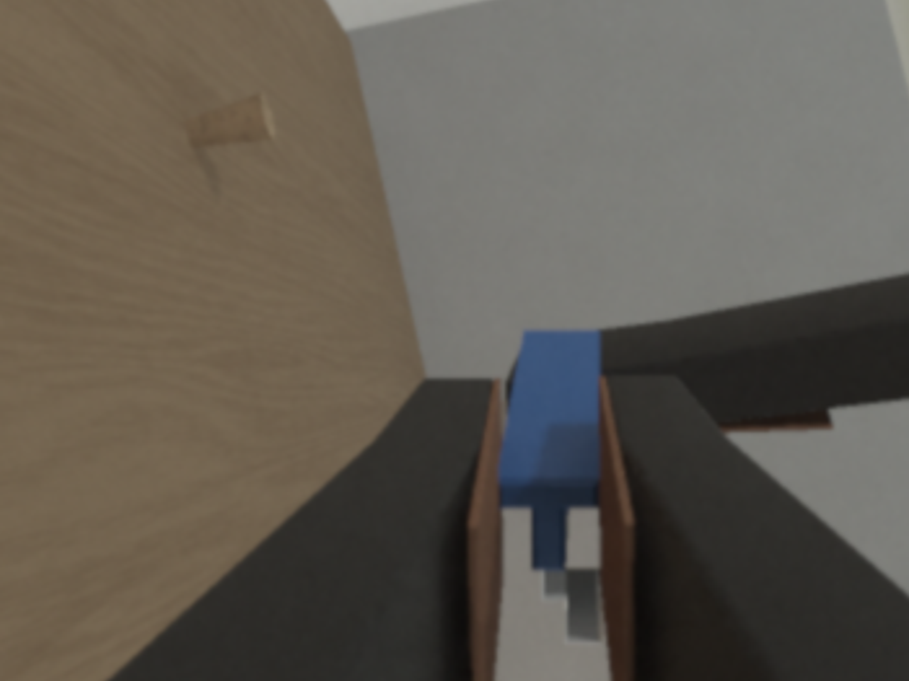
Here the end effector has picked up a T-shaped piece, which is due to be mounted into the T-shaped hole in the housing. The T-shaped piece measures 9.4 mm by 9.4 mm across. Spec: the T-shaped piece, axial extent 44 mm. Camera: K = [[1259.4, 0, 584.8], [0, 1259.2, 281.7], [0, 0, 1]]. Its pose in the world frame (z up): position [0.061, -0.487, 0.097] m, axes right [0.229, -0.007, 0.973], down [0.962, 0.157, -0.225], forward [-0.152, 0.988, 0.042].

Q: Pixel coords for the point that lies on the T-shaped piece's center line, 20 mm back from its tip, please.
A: (556, 427)

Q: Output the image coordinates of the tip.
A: (562, 364)

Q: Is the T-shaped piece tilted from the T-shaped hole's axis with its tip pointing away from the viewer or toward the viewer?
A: toward

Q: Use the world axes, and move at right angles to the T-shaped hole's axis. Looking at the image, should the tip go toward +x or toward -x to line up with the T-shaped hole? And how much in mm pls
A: 31.1 mm +x

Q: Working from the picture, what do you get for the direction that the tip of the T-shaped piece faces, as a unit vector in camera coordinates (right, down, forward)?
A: [0.01, -0.28, 0.96]

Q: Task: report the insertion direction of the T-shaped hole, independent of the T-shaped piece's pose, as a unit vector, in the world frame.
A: [-0.39, 0.92, 0.07]

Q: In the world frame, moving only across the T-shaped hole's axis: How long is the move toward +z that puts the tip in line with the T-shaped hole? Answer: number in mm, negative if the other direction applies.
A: -4.5

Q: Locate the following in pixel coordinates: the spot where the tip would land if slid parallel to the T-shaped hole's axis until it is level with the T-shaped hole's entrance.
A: (562, 360)

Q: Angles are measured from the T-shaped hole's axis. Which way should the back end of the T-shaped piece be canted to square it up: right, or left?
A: It should be canted right.

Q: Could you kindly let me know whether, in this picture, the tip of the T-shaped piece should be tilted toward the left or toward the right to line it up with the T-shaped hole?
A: The tip should be tilted toward the left.

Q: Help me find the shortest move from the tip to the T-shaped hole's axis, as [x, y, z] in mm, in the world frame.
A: [31.1, 13.5, -4.5]

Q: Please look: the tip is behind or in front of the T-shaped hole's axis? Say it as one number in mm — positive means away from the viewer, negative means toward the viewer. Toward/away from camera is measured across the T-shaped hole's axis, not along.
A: -34.2

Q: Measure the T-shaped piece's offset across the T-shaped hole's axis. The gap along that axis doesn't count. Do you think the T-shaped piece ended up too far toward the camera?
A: Yes

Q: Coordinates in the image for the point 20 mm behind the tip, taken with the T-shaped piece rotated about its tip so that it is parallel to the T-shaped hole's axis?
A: (564, 421)

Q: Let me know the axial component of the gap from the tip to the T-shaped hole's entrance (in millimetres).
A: 1.6

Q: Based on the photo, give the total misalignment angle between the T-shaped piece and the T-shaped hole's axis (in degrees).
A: 3
